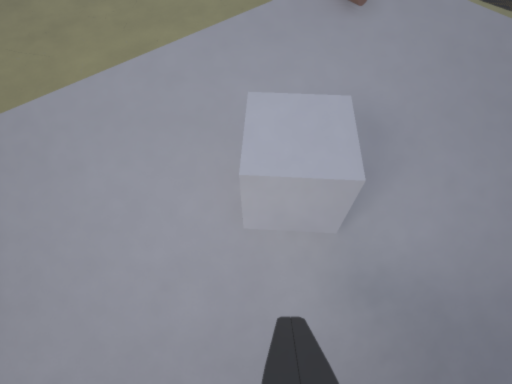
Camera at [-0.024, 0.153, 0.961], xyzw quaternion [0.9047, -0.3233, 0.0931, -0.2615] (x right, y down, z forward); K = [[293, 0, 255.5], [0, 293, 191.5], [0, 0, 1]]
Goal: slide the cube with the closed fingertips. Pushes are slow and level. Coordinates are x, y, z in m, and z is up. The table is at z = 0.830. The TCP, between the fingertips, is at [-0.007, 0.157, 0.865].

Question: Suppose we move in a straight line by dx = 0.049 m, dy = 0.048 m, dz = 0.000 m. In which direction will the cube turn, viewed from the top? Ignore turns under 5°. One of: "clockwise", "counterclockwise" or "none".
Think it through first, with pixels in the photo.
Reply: The push goes from [289, 324] to [297, 150].
In the photo, it goes mostly up.
The center of mass is at [294, 165]. Projected to the push's height, it's at [297, 148].
The push's line passes through the center of mass.
Pushing up, through the center of mass, slides it with almost no turn.
Answer: none

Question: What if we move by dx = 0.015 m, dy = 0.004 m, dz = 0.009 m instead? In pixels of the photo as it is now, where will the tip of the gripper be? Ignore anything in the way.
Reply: [321, 274]

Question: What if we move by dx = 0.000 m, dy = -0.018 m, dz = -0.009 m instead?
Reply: [328, 379]
